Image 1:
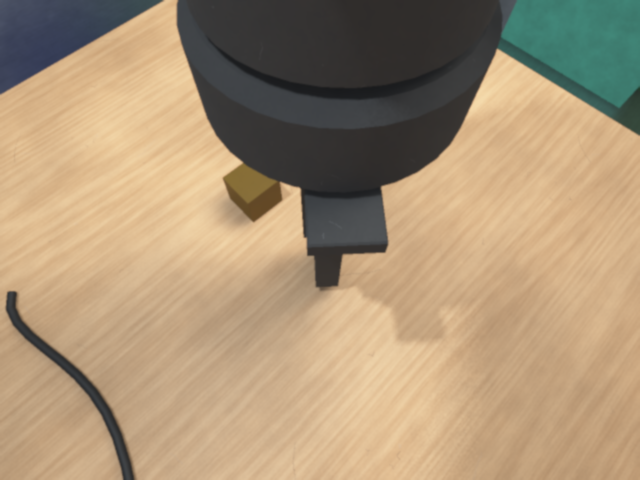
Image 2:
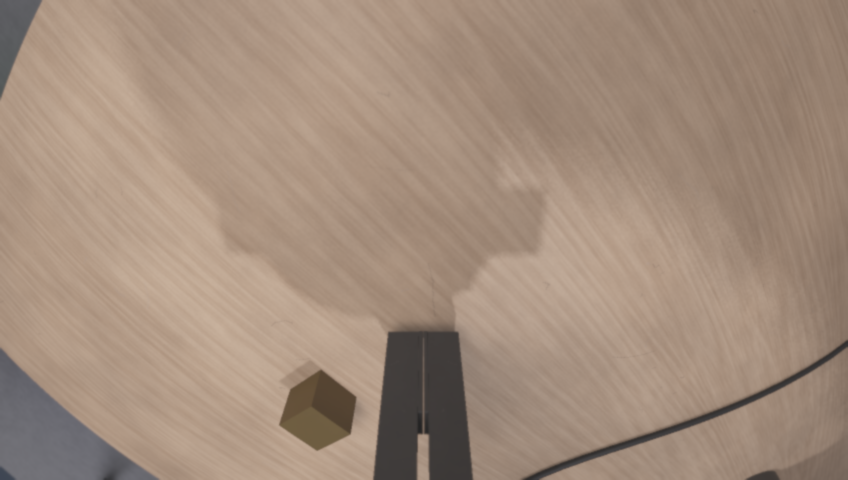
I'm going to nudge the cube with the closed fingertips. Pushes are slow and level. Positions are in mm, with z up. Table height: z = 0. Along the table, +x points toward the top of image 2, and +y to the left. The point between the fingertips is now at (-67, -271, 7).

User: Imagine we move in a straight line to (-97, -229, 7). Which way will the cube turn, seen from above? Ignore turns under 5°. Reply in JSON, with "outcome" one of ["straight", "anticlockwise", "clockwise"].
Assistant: {"outcome": "anticlockwise"}
